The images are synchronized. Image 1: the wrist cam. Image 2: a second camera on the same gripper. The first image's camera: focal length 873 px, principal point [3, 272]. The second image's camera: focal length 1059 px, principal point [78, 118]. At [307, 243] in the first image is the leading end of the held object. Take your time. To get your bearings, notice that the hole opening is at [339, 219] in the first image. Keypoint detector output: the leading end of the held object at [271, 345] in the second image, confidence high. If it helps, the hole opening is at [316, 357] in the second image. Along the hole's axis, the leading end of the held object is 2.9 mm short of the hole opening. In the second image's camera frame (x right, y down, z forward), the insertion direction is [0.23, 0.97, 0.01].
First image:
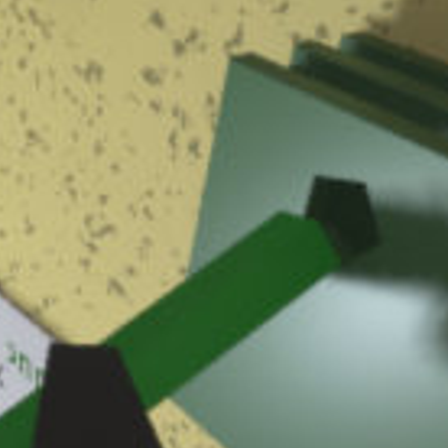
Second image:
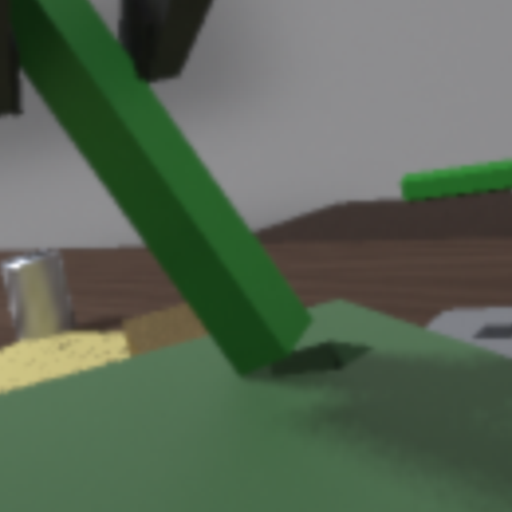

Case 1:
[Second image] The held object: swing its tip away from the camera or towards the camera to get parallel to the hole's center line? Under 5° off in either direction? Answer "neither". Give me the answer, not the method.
Towards
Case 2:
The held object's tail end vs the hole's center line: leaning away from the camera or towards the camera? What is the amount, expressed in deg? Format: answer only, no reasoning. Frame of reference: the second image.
Towards, 7°
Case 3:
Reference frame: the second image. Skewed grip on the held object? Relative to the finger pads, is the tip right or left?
Right
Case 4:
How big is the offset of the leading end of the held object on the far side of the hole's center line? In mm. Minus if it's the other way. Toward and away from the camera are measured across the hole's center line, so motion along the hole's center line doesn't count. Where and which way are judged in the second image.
1
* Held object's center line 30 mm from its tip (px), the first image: [175, 342]
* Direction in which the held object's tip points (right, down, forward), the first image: [0.80, -0.55, 0.21]
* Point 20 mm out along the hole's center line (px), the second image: [286, 227]
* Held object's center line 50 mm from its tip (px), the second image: [80, 75]
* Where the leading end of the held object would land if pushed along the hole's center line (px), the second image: [276, 364]
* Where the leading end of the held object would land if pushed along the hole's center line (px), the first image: [319, 239]
